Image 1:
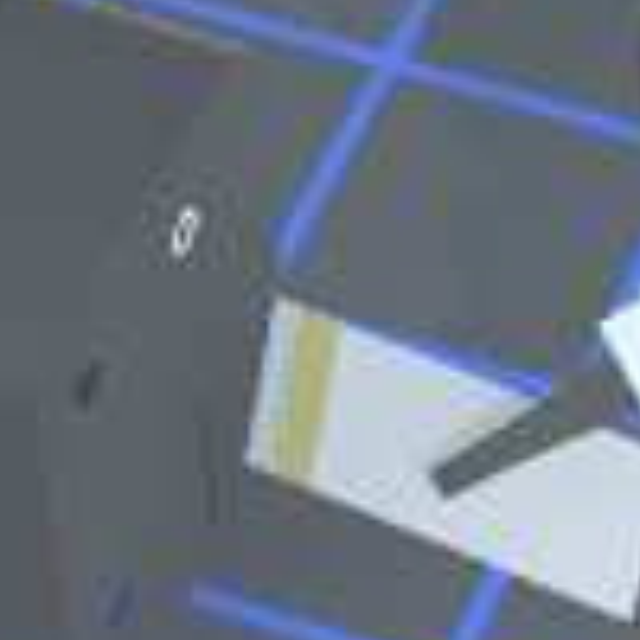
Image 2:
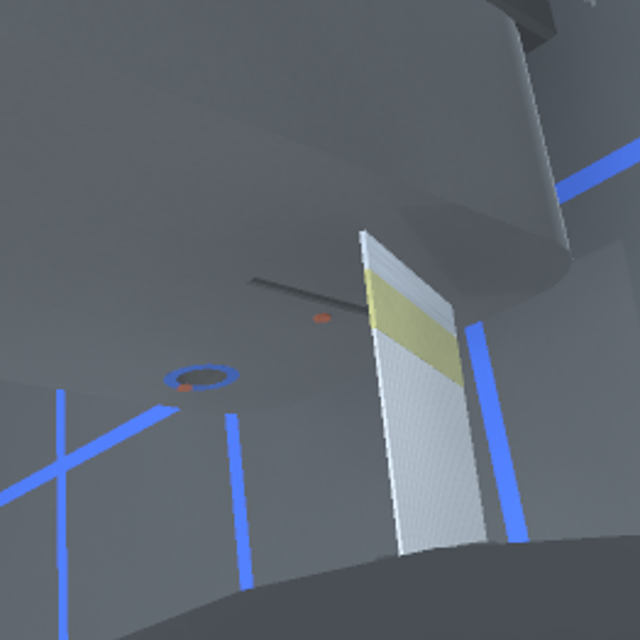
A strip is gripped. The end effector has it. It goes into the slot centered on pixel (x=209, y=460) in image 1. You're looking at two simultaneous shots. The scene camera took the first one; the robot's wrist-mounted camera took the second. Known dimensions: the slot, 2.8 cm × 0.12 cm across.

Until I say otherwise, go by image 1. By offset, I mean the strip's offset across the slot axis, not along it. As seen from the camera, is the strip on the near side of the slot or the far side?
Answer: far
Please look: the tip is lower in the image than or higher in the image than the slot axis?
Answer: higher
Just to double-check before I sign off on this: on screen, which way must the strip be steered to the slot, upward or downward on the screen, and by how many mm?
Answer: Downward, 12.7 mm
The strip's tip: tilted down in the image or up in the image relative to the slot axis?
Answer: up
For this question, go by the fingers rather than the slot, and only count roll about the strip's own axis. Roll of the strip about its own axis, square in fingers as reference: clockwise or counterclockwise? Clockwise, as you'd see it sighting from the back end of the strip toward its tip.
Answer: counterclockwise
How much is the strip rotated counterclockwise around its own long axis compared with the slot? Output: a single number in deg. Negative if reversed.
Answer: -22
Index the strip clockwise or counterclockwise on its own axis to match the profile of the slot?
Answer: counterclockwise
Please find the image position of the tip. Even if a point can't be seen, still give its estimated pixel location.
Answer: x=261, y=380
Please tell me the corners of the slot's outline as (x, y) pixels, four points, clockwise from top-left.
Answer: x=204, y=394, x=217, y=516, x=213, y=523, x=200, y=401
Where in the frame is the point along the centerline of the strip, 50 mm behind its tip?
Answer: x=589, y=514
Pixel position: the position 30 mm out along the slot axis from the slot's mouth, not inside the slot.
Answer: x=409, y=530
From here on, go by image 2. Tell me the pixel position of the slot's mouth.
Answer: x=343, y=305
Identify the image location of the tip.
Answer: x=410, y=272
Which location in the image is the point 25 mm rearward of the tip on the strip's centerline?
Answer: x=442, y=508
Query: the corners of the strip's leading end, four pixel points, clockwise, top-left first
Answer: x=361, y=233, x=367, y=232, x=450, y=304, x=445, y=305
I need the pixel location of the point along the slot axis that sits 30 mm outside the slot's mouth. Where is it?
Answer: x=376, y=568
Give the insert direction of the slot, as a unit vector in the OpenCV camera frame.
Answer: [-0.12, -0.87, 0.47]
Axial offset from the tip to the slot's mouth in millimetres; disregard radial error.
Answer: 1.8 mm
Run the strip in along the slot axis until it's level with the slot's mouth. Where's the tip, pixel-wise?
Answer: x=407, y=257
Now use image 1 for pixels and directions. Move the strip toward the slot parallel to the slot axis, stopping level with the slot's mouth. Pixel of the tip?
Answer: x=249, y=376
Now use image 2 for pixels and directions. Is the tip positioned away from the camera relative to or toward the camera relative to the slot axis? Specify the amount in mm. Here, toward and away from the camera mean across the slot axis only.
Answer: toward, 11.0 mm
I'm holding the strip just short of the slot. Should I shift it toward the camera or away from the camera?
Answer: I should shift it away from the camera.
